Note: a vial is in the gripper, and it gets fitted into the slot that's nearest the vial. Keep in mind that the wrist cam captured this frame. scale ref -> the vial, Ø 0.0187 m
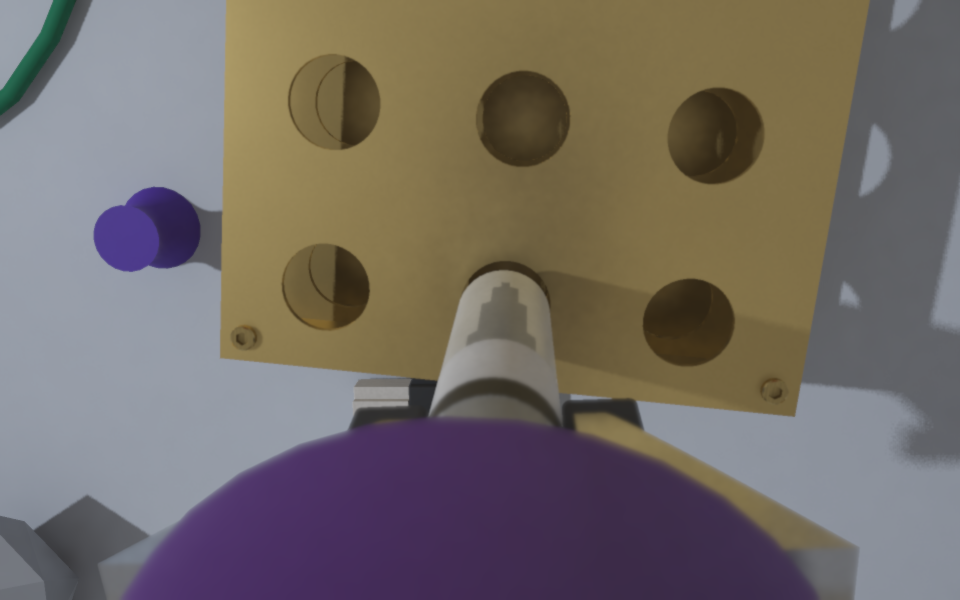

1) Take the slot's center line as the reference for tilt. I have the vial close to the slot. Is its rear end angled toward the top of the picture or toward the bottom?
Bottom
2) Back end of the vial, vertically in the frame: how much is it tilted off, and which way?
3.0°, down
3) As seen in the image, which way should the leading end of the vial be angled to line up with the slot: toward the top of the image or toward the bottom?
bottom
